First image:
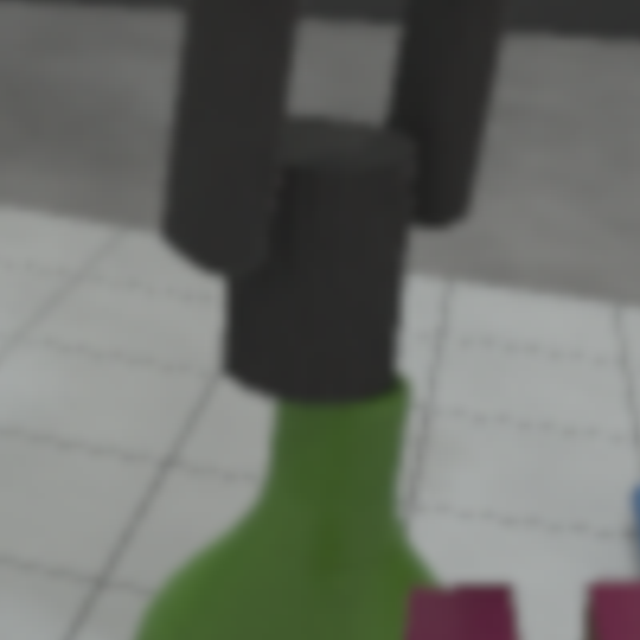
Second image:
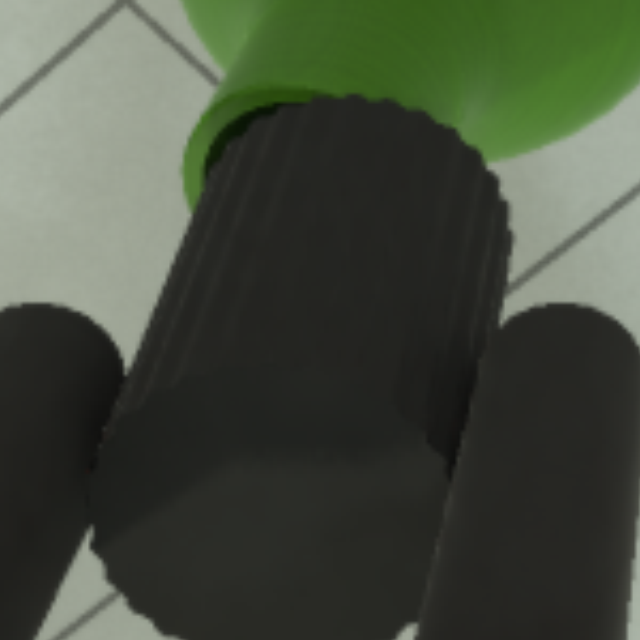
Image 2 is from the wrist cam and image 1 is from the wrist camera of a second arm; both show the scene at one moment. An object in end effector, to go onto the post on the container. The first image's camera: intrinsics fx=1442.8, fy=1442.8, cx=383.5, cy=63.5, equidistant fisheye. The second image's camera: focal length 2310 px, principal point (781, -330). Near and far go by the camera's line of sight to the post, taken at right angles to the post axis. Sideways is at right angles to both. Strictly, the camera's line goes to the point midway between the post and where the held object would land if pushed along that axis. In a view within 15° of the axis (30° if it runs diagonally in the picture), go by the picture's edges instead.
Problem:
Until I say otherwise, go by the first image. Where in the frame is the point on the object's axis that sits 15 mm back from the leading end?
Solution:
(316, 252)

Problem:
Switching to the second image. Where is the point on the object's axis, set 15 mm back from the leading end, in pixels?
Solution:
(317, 368)

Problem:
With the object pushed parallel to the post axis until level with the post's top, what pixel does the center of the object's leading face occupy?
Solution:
(359, 223)

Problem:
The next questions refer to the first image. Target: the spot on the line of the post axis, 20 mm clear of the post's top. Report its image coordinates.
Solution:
(366, 222)

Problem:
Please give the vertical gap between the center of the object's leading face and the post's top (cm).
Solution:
0.09

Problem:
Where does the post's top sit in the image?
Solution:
(346, 376)

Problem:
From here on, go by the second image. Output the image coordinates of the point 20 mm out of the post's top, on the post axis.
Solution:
(214, 373)

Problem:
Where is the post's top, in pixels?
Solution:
(301, 189)

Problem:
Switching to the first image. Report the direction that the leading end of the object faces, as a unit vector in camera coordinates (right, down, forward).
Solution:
[-0.08, 0.97, 0.23]

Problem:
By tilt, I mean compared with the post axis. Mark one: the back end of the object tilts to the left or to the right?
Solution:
left

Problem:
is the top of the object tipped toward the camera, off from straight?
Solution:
yes

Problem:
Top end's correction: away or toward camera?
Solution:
away

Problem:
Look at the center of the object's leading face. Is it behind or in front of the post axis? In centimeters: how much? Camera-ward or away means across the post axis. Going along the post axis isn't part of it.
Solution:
0.08 cm in front

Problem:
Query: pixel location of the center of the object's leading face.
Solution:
(309, 366)

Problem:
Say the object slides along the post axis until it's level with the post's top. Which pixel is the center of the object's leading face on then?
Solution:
(308, 373)

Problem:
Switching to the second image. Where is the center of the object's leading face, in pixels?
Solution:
(356, 231)

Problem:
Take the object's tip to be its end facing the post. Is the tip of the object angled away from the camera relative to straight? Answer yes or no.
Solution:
yes
